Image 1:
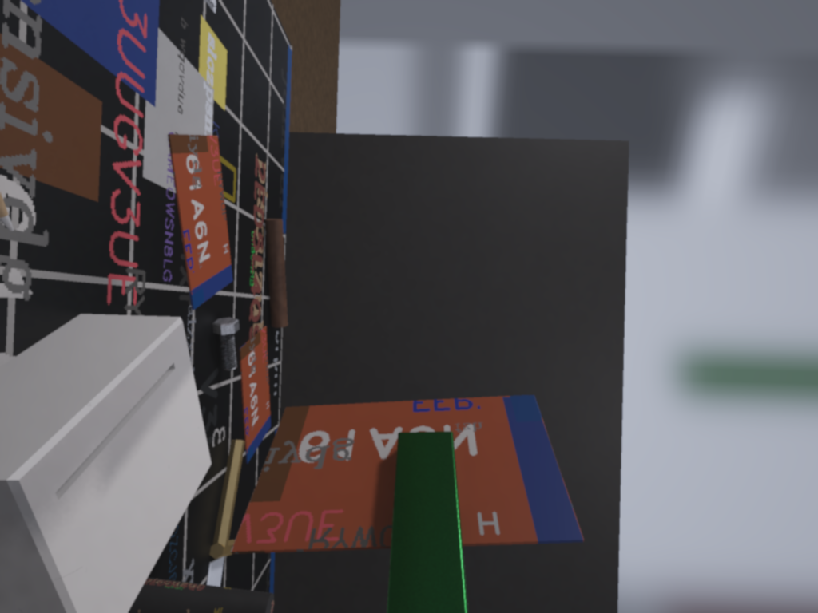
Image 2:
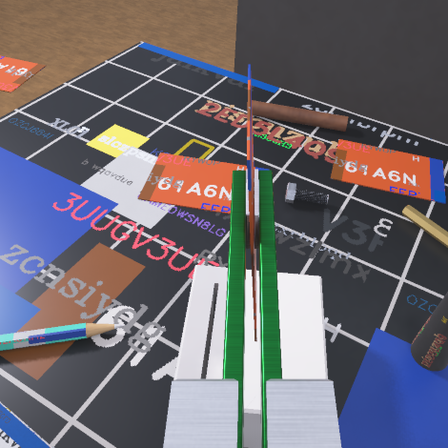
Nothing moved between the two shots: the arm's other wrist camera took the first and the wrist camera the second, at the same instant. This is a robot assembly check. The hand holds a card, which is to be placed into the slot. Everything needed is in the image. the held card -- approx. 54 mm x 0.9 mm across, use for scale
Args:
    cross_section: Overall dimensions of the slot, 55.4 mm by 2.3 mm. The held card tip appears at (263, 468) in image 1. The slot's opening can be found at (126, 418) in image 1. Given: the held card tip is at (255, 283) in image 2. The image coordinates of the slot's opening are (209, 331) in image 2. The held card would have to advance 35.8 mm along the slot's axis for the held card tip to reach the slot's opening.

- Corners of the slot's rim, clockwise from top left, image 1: (173, 362), (174, 368), (58, 499), (55, 492)
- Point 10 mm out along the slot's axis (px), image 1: (162, 419)
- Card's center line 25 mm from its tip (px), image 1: (345, 464)
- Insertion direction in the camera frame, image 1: [-1.00, -0.03, 0.01]
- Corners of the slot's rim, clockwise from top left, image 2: (214, 283), (218, 283), (204, 389), (199, 388)
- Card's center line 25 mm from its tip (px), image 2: (254, 242)
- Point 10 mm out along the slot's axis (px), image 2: (210, 318)
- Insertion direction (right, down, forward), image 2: [-0.07, 0.76, 0.65]
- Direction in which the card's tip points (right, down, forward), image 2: [0.03, 0.76, 0.65]
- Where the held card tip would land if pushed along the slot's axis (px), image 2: (249, 331)
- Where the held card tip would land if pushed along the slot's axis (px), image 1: (144, 463)
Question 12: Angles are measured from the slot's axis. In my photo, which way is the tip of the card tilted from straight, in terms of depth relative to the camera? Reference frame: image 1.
Away from the camera
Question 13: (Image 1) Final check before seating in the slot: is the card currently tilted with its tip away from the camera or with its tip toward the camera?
It is tilted with its tip 4° away from the camera.
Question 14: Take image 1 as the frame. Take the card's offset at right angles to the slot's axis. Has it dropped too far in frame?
Yes
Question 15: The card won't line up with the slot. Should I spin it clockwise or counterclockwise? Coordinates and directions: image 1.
Spin it 3° clockwise.
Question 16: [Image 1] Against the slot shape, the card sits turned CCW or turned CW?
CCW
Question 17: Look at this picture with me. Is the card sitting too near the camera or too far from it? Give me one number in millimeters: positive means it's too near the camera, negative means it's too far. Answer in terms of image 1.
-13.5 mm
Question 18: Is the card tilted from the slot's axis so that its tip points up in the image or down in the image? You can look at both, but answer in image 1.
Down
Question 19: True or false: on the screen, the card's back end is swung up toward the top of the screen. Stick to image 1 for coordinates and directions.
True
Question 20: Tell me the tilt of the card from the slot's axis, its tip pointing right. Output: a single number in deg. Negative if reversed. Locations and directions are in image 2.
6
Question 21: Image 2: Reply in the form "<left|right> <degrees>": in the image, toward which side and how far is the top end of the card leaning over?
left 6
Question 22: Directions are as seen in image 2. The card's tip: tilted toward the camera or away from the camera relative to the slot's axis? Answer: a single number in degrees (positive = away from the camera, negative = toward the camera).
0
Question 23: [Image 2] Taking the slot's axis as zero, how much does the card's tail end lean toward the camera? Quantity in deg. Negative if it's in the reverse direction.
0
